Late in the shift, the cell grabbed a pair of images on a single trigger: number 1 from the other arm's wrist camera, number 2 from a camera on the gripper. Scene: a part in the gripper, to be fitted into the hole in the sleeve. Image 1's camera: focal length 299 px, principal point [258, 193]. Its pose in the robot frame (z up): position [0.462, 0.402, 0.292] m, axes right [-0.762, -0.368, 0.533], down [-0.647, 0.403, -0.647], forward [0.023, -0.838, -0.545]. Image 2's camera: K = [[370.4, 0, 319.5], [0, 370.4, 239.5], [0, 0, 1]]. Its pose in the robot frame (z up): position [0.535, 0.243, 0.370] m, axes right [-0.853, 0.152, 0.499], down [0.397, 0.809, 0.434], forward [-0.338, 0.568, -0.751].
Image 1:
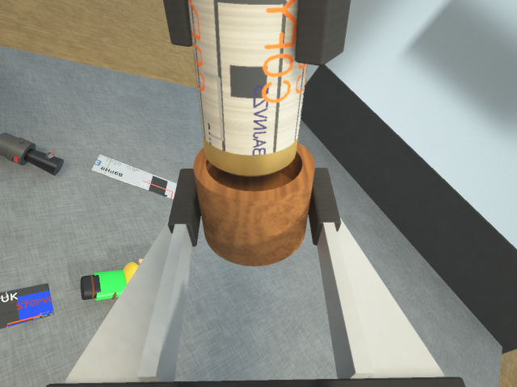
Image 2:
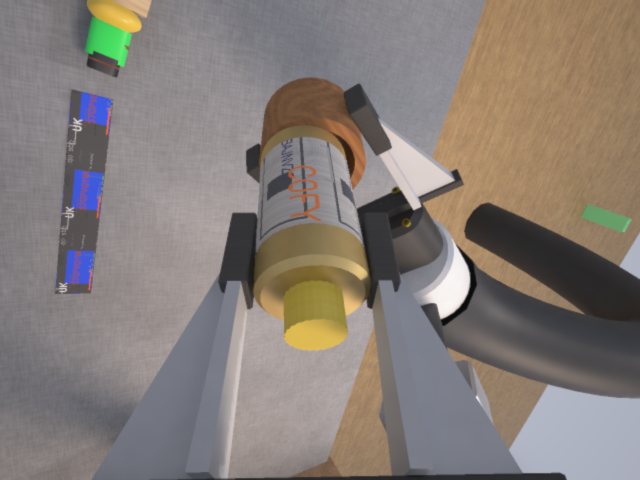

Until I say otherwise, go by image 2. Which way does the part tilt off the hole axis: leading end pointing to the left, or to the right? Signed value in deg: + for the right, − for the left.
-2

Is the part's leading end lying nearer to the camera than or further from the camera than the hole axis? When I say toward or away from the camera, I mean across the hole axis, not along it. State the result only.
Nearer

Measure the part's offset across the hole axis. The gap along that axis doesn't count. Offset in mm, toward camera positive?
3.5 mm

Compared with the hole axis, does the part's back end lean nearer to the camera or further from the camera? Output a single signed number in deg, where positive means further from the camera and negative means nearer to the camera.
0

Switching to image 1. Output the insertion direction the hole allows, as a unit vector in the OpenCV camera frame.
[0.00, 0.77, 0.64]

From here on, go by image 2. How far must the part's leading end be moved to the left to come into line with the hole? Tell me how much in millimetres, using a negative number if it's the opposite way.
-3.8

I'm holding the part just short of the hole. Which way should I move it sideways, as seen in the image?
Right.

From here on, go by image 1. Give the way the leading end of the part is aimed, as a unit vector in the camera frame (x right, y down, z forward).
[-0.03, 0.76, 0.65]

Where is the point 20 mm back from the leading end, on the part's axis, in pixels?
[250, 102]

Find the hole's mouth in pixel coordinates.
[254, 161]

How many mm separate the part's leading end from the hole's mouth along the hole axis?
0.6 mm

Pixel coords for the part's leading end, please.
[250, 152]

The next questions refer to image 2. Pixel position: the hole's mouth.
[312, 166]

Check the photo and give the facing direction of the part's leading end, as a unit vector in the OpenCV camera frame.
[-0.07, -0.74, 0.67]

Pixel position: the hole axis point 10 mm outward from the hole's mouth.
[313, 181]

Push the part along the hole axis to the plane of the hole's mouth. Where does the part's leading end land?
[303, 159]

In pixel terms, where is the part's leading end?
[303, 160]

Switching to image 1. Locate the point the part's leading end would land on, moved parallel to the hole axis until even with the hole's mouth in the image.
[250, 153]

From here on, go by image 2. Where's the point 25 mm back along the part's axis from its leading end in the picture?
[306, 201]
